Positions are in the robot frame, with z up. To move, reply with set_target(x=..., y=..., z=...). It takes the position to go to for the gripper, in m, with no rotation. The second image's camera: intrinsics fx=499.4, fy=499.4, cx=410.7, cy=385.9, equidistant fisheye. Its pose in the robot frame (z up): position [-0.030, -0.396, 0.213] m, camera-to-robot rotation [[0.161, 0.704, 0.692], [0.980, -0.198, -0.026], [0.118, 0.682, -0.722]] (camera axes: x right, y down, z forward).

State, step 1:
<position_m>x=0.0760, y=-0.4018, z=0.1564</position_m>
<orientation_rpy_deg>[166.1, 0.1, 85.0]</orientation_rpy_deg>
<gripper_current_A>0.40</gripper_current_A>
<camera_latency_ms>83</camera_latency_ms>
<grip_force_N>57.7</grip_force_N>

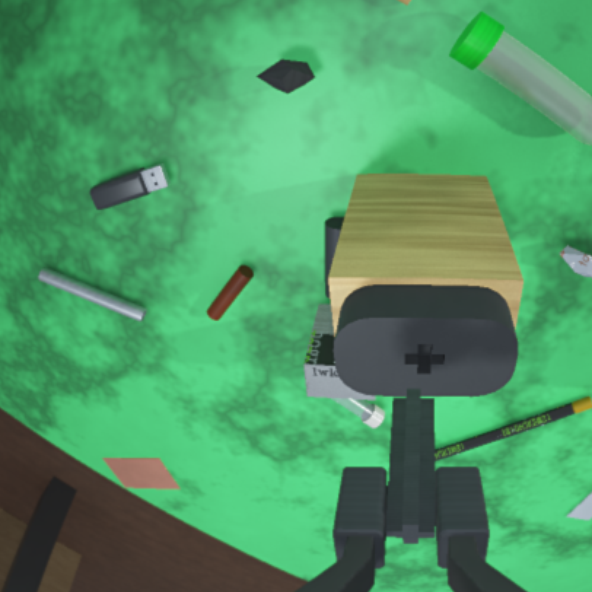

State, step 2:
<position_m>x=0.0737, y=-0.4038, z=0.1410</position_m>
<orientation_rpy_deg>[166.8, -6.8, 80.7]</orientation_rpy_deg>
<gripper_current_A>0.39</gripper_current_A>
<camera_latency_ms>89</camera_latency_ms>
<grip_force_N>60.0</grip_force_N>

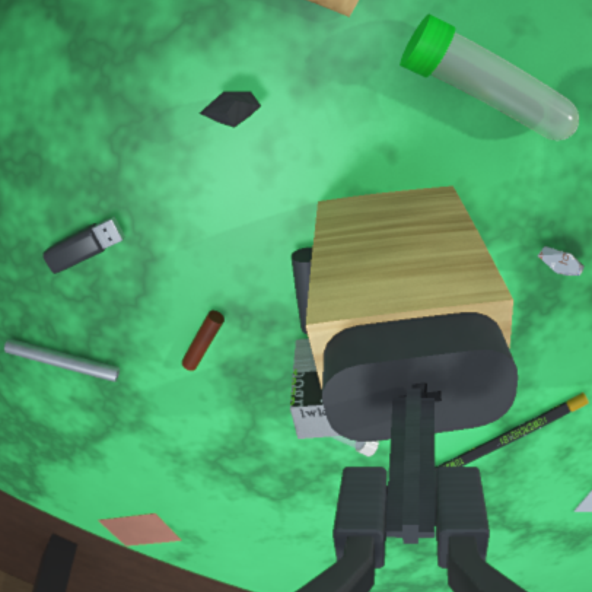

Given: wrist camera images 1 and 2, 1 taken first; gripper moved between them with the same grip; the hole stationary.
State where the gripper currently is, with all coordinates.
x=0.0737, y=-0.4038, z=0.1410
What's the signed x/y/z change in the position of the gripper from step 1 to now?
x=-0.0023, y=-0.0020, z=-0.0154
